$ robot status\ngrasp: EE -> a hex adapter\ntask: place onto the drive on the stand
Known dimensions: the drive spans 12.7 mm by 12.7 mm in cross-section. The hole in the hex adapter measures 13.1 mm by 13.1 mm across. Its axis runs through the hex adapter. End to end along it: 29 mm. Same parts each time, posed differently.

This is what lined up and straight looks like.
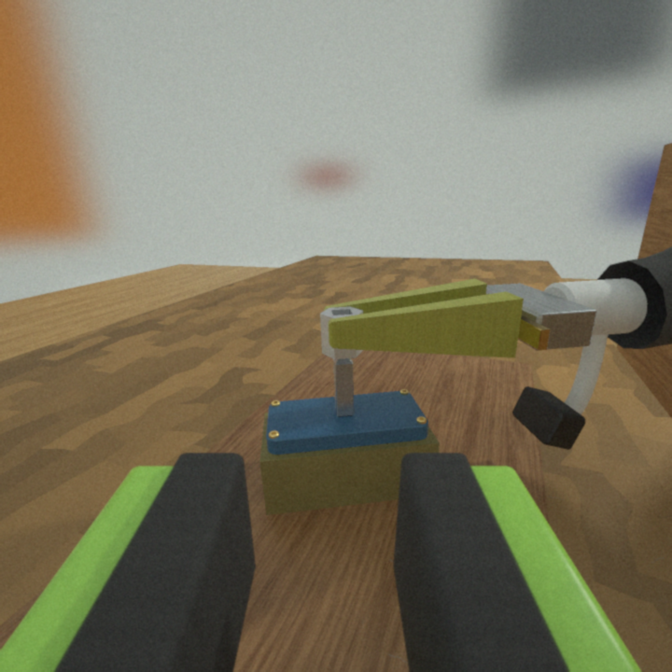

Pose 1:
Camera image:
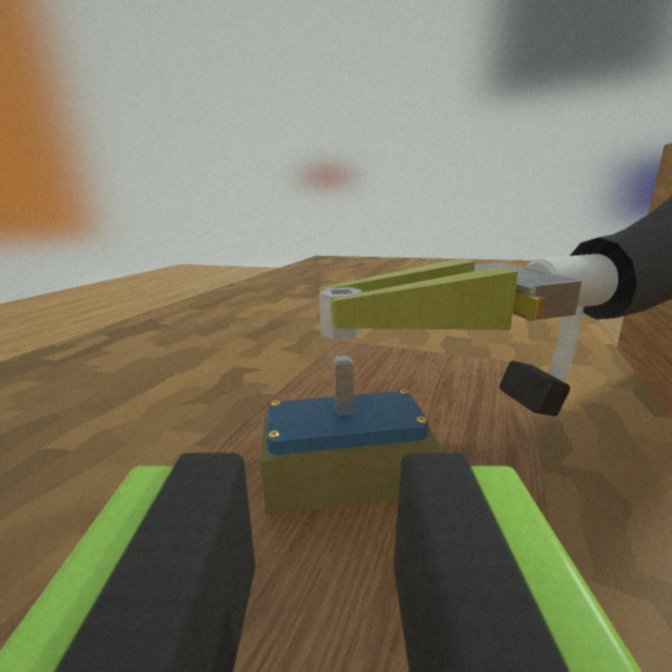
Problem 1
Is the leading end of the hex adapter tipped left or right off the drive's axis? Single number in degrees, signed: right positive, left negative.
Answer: 0

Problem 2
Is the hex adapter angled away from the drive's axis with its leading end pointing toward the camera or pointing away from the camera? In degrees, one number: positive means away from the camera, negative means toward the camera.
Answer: 0
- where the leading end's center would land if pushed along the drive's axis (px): (342, 358)

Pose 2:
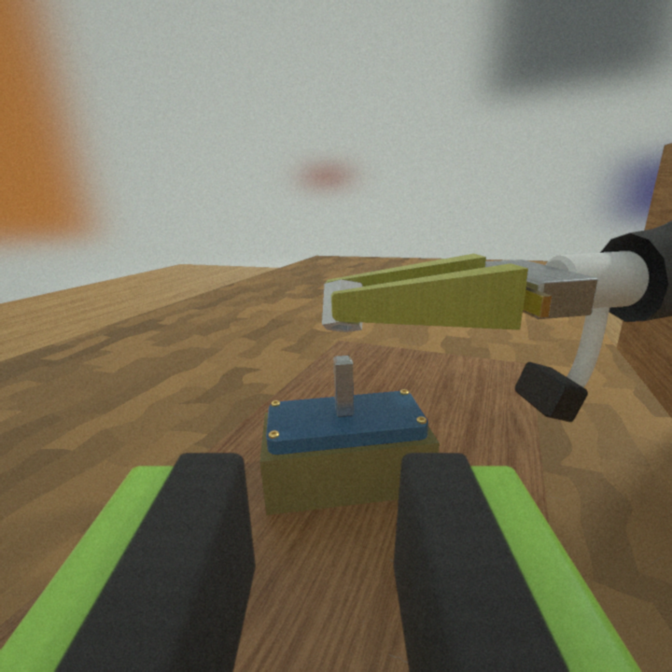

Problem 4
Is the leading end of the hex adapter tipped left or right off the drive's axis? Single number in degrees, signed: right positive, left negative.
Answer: -4

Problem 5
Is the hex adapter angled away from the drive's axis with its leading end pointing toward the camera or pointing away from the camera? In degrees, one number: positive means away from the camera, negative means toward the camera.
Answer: -32
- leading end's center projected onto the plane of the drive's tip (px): (343, 359)

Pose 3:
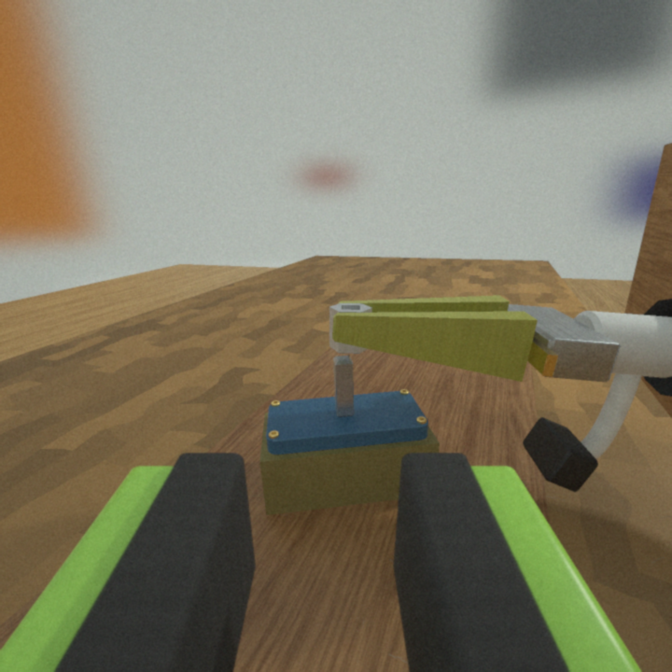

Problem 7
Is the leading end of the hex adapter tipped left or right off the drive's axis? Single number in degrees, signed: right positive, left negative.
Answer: -2

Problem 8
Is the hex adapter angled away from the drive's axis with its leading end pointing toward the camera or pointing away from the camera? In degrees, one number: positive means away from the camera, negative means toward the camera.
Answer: -2
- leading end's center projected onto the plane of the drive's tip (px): (350, 355)

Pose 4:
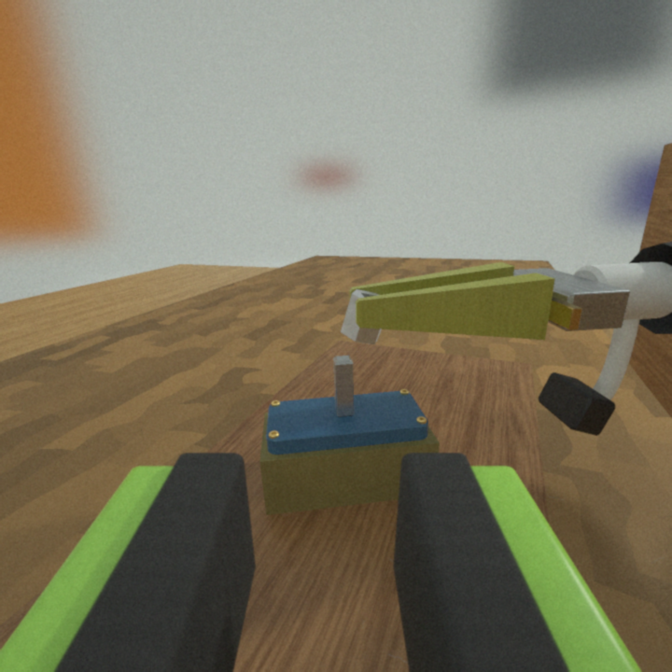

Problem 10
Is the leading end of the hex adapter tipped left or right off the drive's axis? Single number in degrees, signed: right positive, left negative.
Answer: -17

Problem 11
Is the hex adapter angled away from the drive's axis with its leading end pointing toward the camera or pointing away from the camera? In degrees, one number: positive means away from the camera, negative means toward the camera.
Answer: 2
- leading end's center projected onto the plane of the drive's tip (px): (359, 354)

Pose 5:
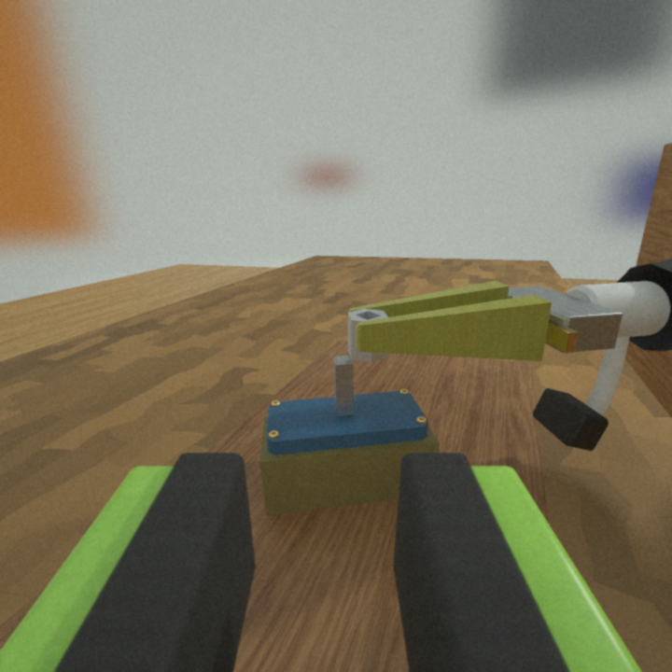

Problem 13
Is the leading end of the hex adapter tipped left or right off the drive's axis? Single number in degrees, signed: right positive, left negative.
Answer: -2

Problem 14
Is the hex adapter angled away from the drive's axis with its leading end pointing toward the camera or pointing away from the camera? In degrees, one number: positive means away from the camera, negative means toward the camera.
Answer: 3
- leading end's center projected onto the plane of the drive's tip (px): (366, 356)

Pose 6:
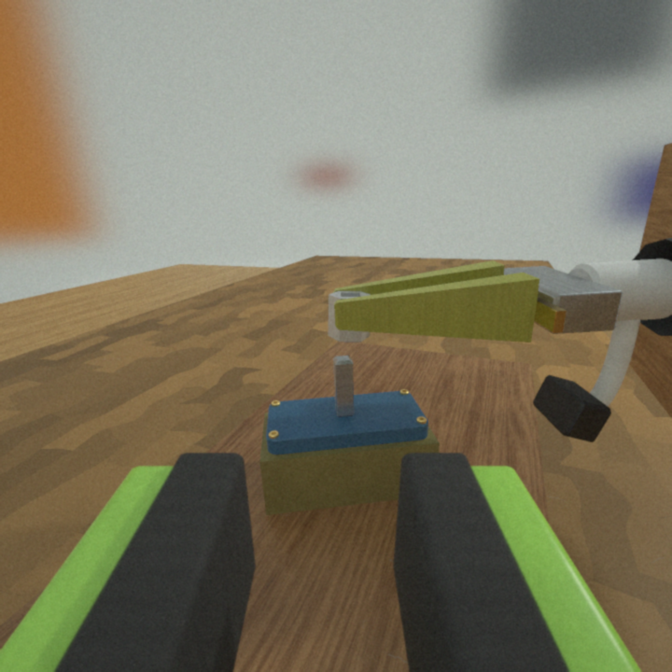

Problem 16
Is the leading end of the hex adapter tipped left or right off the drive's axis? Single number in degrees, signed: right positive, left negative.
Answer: -3

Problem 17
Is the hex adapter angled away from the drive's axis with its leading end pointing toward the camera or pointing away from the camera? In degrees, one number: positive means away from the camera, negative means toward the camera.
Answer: -2
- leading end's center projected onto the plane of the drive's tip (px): (349, 357)
